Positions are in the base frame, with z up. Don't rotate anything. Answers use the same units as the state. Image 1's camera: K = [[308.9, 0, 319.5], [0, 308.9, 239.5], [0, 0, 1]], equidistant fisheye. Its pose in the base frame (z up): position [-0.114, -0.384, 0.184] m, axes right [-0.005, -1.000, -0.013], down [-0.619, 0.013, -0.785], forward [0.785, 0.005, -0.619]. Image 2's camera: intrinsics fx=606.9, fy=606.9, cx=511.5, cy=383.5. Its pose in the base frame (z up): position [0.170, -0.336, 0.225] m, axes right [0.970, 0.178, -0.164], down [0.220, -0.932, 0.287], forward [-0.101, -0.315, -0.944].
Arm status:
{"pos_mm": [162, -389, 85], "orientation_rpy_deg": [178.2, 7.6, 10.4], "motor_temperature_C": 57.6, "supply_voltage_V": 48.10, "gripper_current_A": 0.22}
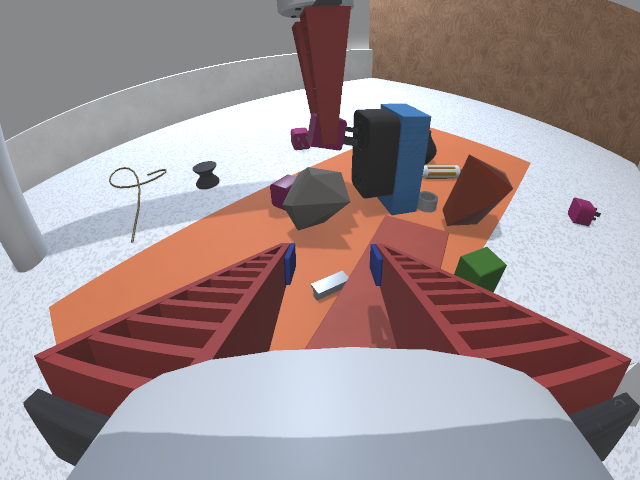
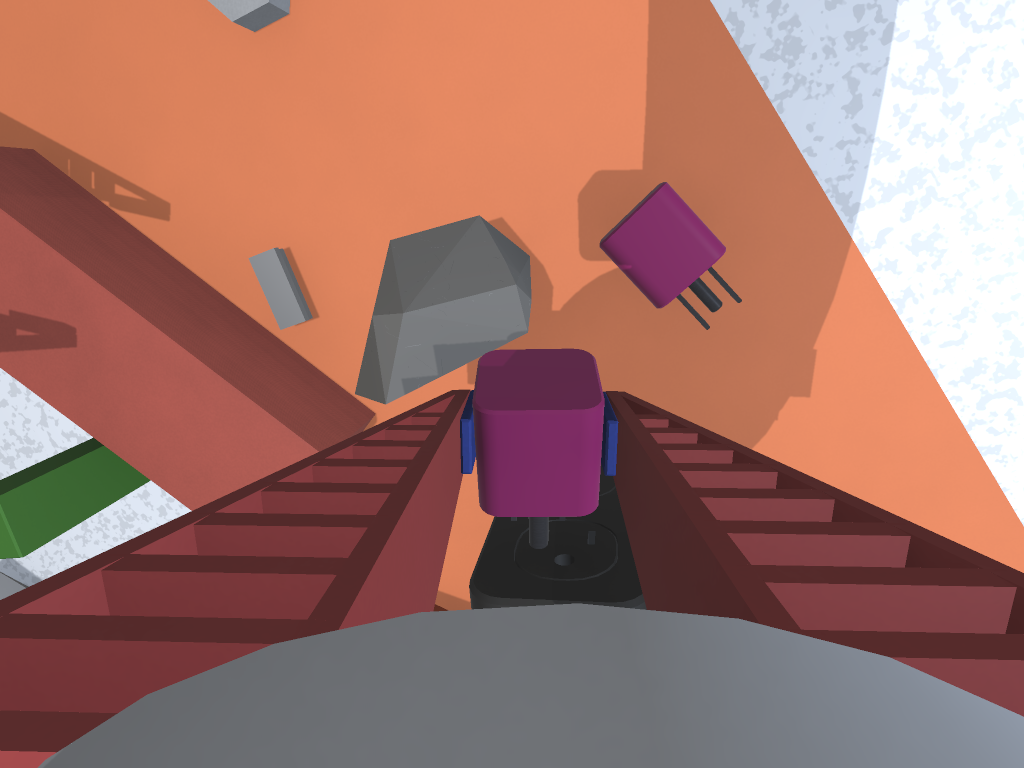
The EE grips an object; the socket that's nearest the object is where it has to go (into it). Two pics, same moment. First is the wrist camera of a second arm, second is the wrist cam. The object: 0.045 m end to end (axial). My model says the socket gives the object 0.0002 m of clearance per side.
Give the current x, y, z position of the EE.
[162, -389, 85]
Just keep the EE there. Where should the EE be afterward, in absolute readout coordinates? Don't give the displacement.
[162, -389, 85]
